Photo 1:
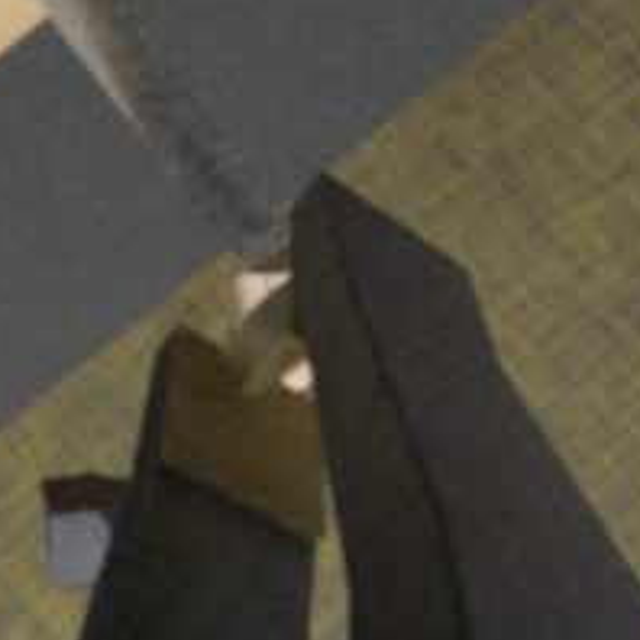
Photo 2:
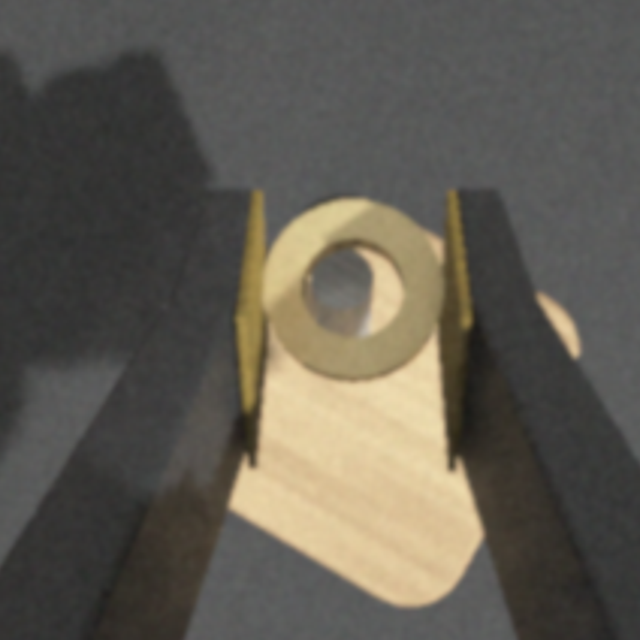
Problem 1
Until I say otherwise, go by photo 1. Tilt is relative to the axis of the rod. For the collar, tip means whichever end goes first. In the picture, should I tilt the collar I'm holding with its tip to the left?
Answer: No
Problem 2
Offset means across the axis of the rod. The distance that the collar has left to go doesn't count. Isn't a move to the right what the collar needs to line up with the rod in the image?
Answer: Yes
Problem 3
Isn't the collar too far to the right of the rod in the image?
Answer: No
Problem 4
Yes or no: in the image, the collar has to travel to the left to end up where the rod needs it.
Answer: No
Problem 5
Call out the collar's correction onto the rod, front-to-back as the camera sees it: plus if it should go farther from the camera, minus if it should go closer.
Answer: +3 mm
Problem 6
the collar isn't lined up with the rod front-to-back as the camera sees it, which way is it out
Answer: forward, toward the camera
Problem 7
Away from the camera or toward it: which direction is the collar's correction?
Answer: Away from the camera.
